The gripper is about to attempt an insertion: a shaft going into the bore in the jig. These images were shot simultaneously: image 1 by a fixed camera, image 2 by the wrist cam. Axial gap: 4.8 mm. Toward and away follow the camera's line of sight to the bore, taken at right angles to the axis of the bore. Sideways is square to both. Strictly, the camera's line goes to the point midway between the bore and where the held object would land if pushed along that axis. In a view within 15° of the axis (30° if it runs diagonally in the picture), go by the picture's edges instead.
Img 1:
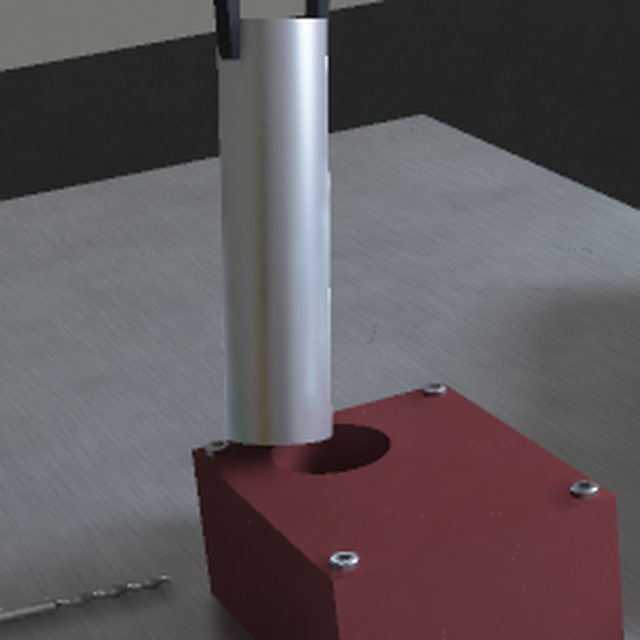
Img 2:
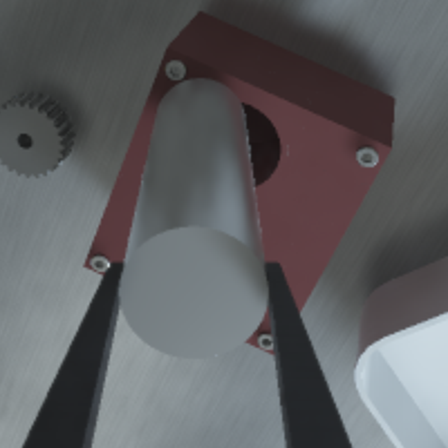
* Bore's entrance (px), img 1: (330, 448)
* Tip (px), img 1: (278, 435)
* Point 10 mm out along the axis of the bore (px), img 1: (327, 413)
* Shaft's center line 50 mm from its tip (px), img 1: (275, 244)
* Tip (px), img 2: (200, 121)
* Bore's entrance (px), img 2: (231, 146)
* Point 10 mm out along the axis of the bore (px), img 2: (224, 159)
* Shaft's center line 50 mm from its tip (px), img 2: (198, 180)
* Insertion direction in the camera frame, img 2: [0.22, -0.38, 0.90]
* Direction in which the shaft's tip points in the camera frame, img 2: [0.00, -0.30, 0.95]
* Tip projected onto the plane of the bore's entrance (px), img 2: (204, 115)
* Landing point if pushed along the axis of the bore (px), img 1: (280, 452)
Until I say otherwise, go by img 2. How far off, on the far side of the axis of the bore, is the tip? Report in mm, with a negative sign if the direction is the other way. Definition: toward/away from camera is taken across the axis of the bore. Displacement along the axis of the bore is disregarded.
-5
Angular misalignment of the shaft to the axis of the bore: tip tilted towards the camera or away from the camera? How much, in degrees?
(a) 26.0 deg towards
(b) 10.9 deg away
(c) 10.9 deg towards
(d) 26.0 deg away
b
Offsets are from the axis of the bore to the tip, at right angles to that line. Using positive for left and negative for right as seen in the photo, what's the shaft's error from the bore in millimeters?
+12 mm
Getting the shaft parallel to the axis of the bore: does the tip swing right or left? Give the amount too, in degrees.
Right, 9.1 deg
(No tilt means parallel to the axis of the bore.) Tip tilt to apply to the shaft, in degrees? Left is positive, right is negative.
-9.1°
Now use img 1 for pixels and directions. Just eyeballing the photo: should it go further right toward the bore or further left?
It should go further right.
